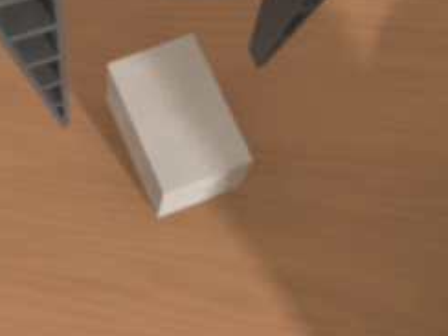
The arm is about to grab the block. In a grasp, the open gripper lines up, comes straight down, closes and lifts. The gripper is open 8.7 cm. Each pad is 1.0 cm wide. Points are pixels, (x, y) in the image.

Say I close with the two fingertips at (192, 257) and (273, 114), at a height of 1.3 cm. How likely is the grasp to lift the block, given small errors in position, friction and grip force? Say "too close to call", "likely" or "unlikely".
unlikely
